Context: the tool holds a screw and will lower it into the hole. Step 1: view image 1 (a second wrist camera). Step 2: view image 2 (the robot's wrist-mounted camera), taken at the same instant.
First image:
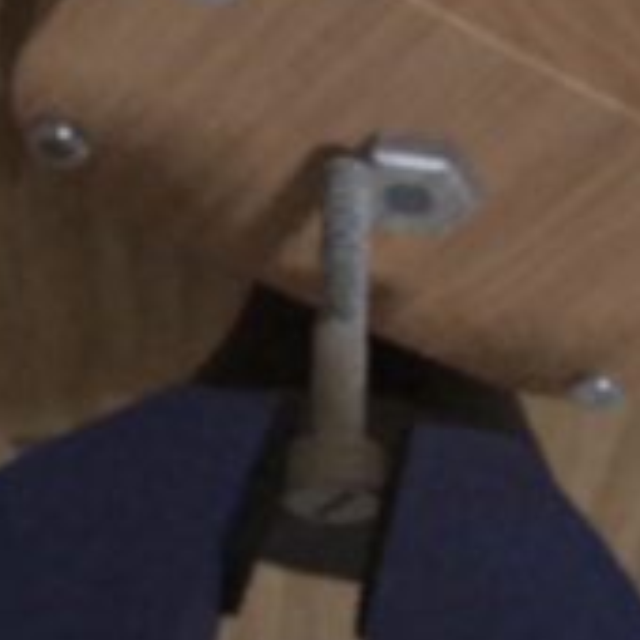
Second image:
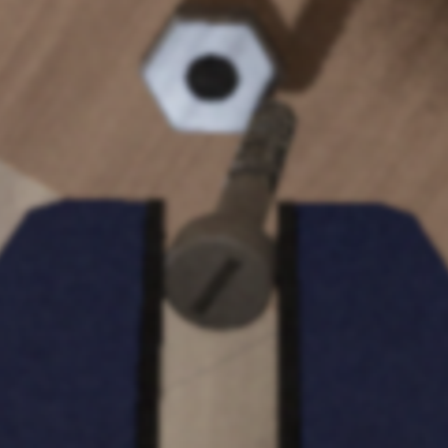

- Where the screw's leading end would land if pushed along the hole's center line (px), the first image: (347, 167)
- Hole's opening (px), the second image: (212, 78)
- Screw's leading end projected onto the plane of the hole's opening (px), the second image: (273, 117)
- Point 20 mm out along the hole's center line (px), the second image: (190, 233)
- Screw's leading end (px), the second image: (273, 119)
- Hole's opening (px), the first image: (406, 200)

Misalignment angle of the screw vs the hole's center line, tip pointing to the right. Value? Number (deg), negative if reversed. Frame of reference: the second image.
6

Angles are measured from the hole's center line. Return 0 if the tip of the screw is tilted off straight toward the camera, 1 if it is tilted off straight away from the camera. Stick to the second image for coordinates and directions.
1

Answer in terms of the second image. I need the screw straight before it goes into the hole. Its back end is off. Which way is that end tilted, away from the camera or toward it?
Toward the camera.

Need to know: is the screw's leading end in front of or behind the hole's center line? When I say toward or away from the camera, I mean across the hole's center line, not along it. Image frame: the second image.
Behind

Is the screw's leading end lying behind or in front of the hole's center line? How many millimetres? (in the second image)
2 mm behind
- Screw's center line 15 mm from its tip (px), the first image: (338, 386)
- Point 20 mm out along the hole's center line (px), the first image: (366, 479)
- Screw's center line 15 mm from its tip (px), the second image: (237, 223)
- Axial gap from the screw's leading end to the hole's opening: 0 mm
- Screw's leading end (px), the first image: (346, 171)

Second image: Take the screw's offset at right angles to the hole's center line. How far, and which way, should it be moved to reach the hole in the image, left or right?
4 mm left

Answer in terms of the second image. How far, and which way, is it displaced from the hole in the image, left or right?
4 mm right
